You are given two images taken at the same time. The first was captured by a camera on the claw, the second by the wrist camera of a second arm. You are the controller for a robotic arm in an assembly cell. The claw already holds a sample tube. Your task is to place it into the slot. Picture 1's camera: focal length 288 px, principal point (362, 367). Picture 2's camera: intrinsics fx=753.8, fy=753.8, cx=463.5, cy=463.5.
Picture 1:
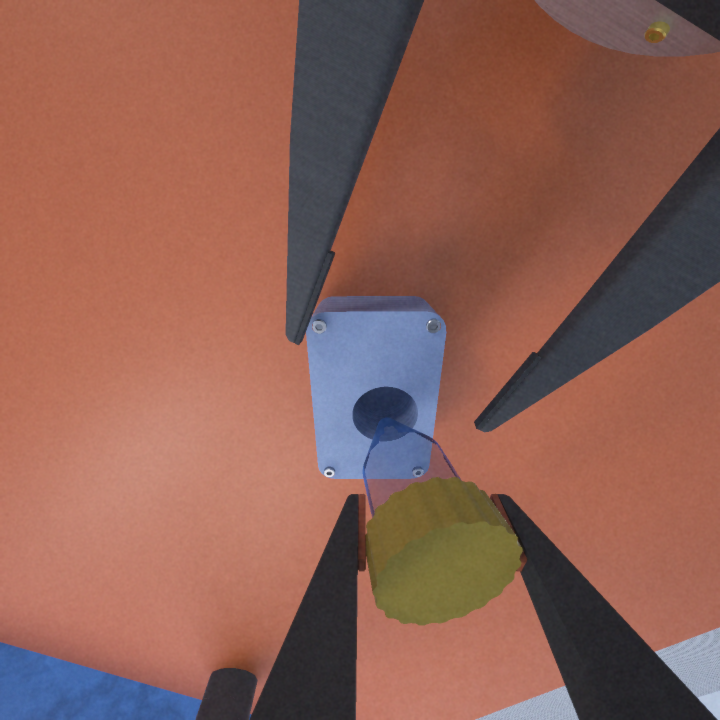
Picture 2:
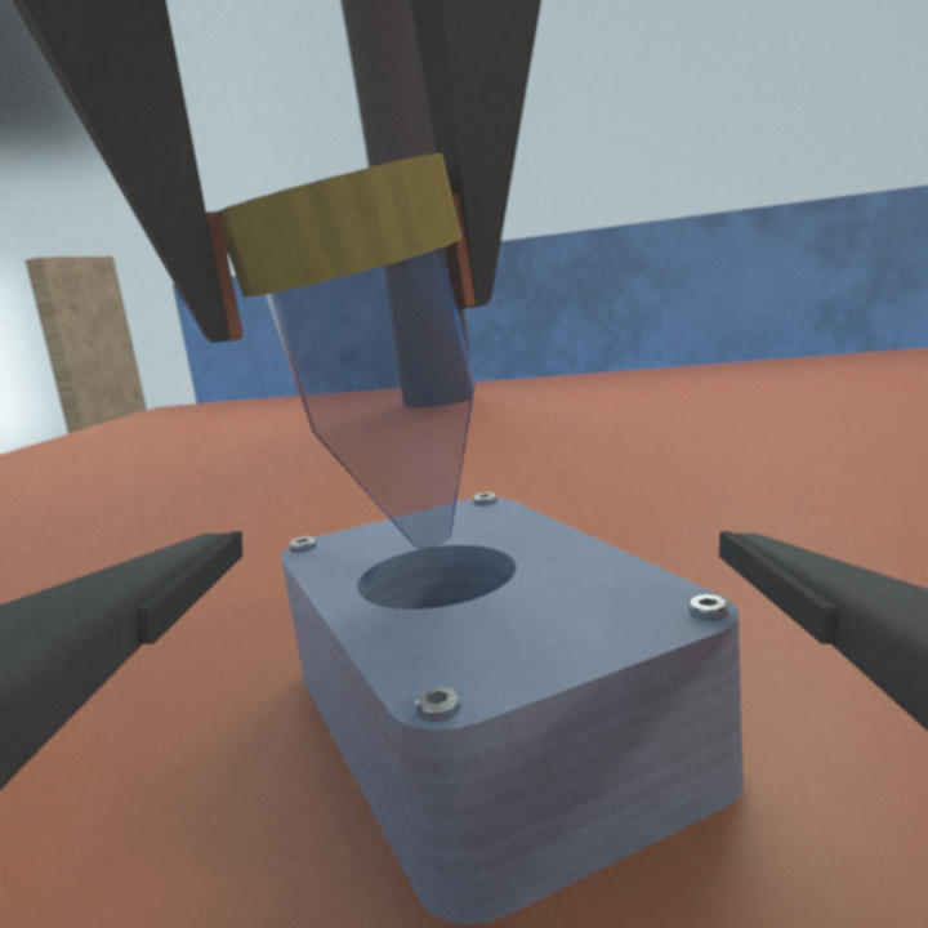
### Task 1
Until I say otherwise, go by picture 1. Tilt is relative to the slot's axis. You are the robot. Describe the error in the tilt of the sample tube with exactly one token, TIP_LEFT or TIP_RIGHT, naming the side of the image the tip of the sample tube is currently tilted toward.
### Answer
TIP_LEFT
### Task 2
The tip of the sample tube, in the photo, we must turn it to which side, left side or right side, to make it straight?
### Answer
right
